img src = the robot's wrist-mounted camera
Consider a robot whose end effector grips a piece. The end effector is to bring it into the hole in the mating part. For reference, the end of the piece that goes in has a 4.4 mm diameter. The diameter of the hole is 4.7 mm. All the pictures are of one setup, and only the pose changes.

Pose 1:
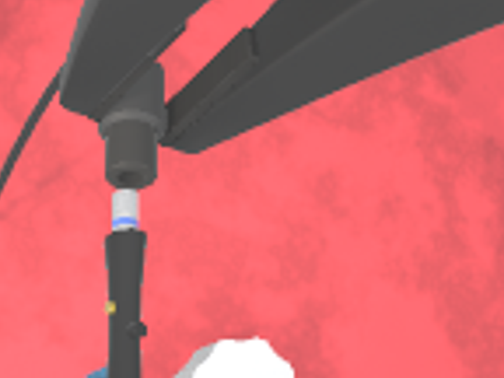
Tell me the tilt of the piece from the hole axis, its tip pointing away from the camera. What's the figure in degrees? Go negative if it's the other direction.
-2
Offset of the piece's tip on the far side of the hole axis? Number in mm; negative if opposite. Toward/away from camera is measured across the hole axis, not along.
-2.3
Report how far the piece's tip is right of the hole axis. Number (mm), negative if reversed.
-0.7
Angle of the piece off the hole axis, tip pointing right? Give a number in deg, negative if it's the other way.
-1

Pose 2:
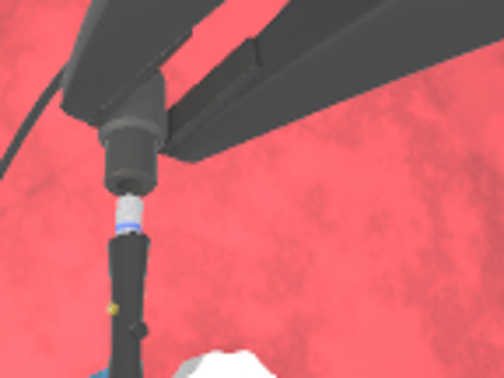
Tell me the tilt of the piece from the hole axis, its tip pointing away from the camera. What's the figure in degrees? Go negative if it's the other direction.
0
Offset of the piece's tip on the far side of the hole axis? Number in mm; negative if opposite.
0.0
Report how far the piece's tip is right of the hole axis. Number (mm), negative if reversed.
0.0
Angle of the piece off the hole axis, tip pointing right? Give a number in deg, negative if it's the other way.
0

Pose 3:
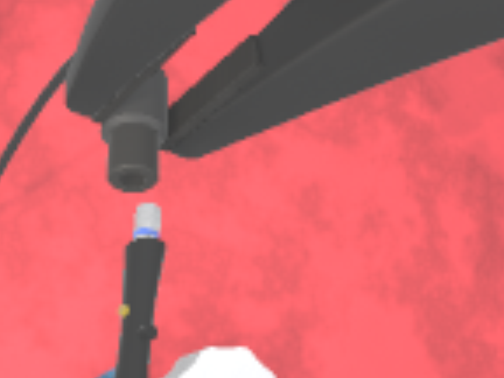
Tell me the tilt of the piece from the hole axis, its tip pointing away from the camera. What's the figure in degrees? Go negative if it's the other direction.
4
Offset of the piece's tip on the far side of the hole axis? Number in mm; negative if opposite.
0.9
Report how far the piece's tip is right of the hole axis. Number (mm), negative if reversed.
2.9
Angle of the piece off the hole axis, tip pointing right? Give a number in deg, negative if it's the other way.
4

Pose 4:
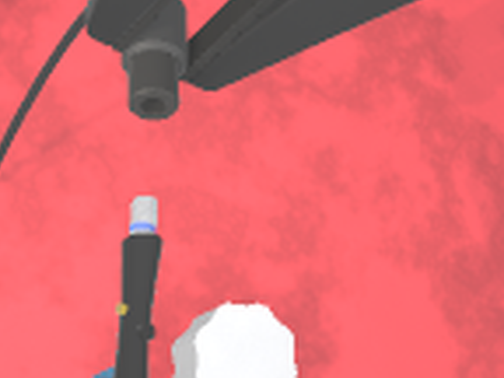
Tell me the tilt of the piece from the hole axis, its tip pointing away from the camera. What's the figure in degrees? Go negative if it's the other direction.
0
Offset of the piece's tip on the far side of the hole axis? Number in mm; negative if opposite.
5.2
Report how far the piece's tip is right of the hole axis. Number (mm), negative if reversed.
-1.0
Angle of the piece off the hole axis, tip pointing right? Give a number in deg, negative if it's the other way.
3

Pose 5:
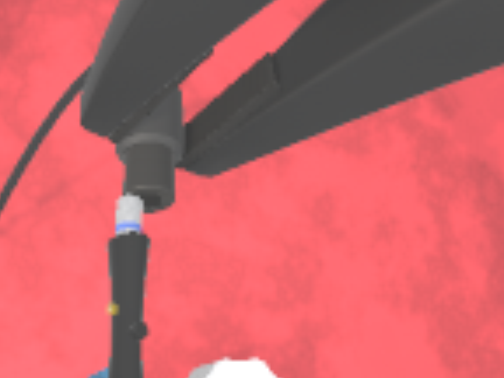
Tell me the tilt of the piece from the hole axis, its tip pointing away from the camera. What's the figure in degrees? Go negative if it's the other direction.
0
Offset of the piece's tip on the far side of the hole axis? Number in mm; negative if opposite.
-2.5
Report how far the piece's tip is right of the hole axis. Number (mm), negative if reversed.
-3.3
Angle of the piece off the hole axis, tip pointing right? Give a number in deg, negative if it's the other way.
0

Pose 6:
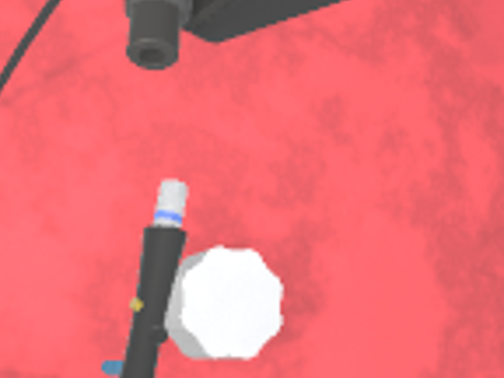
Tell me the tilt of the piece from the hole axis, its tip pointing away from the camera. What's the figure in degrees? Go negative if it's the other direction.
-7
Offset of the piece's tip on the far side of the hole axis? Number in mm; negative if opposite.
1.7
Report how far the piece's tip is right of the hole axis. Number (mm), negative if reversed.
5.8
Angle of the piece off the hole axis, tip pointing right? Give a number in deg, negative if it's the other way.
5

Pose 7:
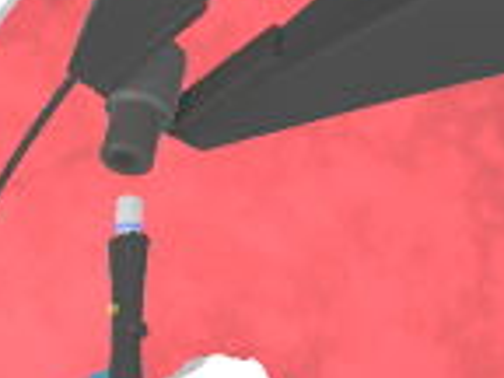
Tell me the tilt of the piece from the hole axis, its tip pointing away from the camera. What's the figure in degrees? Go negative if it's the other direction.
2
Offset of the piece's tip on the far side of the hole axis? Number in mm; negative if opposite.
8.2
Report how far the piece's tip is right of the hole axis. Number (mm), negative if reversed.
2.4
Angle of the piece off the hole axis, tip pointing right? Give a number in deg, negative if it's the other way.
-11

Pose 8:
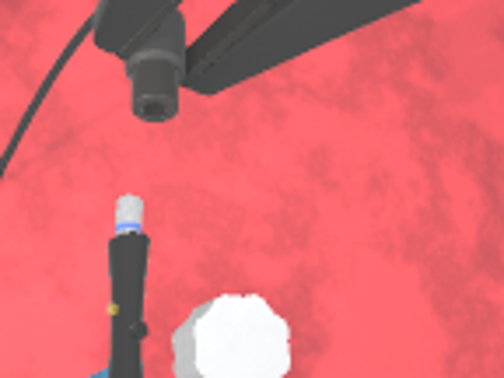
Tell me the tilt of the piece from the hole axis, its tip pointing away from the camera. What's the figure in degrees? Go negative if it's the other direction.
0
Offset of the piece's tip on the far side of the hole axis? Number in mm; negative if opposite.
-5.4
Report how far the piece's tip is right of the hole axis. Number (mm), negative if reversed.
-4.2
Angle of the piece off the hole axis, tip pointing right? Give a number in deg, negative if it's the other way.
0
